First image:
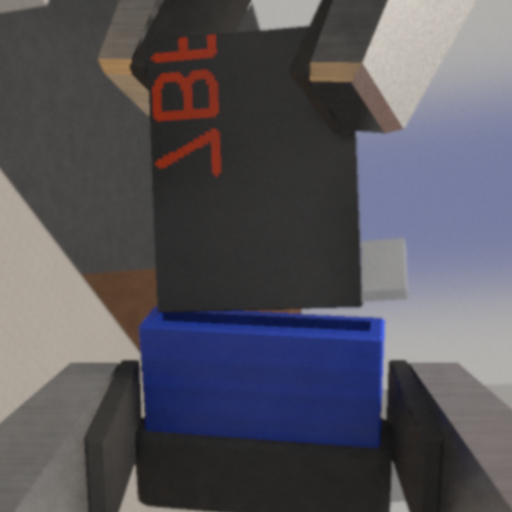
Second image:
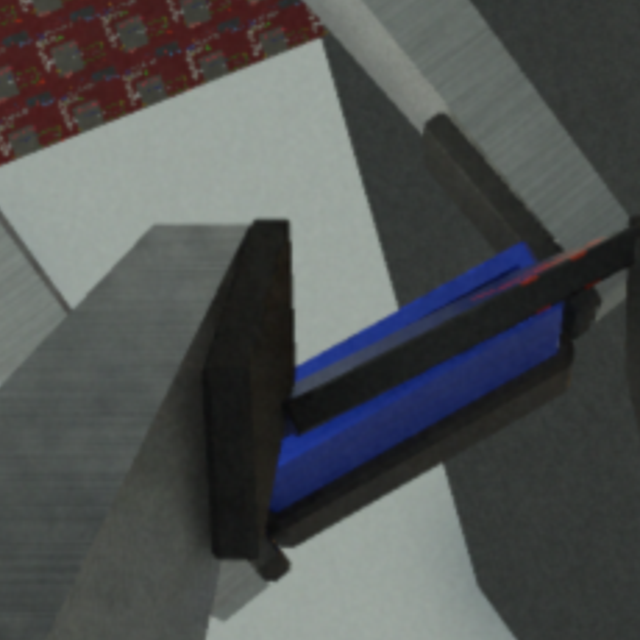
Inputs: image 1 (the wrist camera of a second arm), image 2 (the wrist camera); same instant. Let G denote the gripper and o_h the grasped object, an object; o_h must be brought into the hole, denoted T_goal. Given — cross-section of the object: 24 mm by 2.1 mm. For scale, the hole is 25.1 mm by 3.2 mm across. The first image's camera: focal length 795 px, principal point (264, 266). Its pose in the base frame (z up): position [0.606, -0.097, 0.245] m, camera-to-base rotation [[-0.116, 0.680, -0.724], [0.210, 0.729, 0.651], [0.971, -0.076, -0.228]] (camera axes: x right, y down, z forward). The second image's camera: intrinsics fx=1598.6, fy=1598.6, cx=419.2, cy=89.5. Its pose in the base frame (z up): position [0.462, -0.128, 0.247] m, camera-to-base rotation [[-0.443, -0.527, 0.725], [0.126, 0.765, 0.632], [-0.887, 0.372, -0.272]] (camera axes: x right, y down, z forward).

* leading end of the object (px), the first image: (259, 309)
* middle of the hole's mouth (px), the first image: (262, 320)
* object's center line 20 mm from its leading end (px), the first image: (252, 137)
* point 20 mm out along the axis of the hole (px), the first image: (259, 150)
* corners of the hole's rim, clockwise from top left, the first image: (162, 310), (371, 320), (370, 331), (154, 320)
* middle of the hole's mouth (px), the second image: (390, 356)
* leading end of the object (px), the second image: (392, 348)
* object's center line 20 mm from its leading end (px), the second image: (439, 335)
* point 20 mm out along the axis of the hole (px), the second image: (372, 277)
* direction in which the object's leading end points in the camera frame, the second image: [-0.17, 0.20, 0.97]
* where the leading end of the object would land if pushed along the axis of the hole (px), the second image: (393, 353)
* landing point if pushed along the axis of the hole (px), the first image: (259, 321)

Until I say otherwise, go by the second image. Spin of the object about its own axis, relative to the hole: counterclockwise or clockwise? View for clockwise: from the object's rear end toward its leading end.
clockwise

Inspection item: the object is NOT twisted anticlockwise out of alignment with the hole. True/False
True

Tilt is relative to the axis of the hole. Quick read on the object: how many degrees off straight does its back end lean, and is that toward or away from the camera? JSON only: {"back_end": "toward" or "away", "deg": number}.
{"back_end": "toward", "deg": 15.8}

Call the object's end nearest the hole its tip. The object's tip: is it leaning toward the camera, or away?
away

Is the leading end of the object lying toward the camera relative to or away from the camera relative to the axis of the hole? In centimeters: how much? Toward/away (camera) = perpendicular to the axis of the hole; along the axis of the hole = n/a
0.02 cm away

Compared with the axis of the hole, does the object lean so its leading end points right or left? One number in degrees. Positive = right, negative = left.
-9.0

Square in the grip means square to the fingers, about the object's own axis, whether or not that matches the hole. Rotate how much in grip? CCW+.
-26.5°

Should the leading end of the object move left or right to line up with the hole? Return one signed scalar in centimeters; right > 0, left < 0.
-0.03

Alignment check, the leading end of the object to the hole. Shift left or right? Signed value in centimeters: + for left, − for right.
0.03

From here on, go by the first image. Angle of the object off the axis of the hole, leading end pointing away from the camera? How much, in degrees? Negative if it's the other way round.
-18.1

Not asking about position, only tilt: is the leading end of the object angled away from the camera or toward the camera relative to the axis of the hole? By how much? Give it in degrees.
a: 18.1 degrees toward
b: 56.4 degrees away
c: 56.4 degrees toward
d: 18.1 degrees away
a
